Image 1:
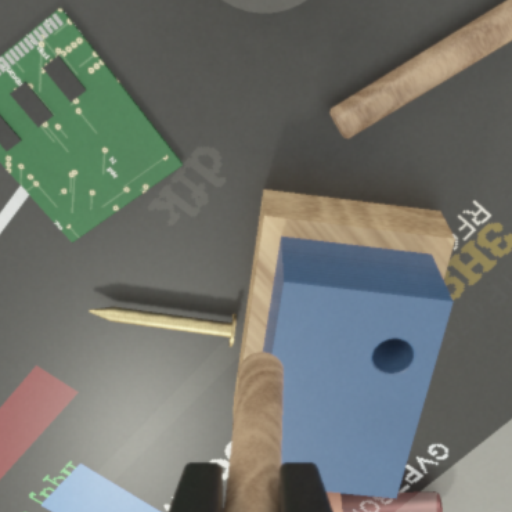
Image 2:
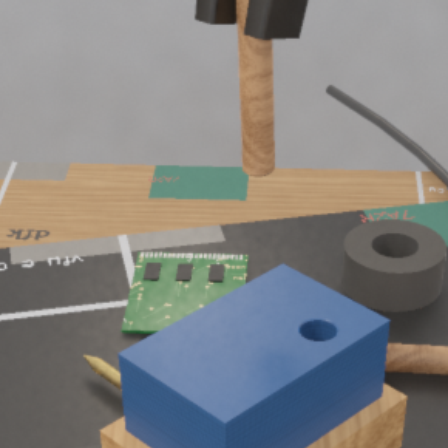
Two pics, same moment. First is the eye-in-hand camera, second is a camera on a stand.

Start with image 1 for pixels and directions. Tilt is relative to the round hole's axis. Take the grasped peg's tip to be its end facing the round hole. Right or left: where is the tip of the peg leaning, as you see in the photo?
right
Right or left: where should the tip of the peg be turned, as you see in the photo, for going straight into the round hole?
left
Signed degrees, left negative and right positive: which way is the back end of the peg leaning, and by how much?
-3°
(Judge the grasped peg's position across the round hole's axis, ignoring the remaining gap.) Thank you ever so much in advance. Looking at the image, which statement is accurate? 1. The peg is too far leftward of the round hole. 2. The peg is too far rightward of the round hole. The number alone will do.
1
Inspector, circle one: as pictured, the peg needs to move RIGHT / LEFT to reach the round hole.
Right
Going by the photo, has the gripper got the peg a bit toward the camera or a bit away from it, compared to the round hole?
A bit toward the camera, 26.4 mm.
